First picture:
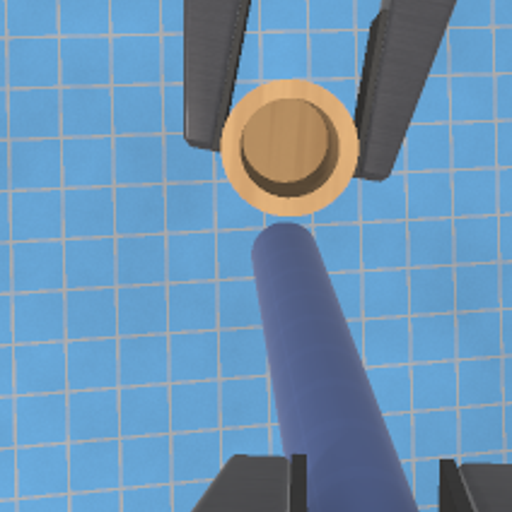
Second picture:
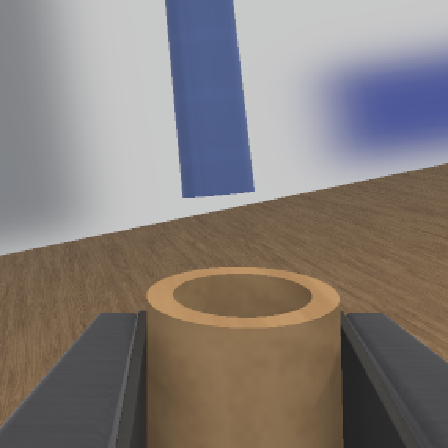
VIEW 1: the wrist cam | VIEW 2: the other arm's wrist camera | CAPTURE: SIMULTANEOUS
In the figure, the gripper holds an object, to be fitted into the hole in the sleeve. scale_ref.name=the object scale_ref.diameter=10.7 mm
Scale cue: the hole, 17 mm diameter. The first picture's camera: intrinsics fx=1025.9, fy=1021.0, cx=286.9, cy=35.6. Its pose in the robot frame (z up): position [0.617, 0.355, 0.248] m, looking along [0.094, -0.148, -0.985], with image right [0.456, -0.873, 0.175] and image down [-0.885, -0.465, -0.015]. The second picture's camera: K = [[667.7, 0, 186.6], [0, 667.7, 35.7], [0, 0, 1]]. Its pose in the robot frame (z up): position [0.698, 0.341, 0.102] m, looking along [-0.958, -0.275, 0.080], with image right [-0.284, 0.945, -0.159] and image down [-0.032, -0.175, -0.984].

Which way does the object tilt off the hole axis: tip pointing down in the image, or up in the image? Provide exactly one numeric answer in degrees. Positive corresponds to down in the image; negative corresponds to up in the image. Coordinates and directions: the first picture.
-9
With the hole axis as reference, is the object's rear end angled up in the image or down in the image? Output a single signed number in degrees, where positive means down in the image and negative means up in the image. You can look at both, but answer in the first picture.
9
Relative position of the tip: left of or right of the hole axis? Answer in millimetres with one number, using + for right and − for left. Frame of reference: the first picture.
-1.1
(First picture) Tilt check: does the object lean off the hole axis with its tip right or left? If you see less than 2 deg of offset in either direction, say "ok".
Left
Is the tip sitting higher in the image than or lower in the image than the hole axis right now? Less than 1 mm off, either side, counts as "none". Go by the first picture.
Lower
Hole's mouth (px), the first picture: (289, 147)
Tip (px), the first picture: (284, 254)
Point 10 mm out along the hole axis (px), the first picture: (291, 151)
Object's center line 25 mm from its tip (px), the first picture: (300, 311)
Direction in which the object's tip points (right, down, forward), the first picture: [-0.09, -0.10, 0.99]
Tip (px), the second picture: (218, 194)
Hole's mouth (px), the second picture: (242, 293)
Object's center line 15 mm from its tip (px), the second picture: (208, 94)
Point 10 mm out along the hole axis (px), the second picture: (240, 210)
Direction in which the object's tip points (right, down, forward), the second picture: [0.09, 0.97, -0.21]
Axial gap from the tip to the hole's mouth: 9.2 mm
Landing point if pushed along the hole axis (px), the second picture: (219, 258)
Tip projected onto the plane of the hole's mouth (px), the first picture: (283, 245)
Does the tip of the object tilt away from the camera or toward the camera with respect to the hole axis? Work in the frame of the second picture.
Toward
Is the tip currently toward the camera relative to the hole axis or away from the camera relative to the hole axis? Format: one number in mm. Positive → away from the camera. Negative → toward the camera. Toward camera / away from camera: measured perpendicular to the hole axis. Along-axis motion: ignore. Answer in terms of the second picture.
16.3
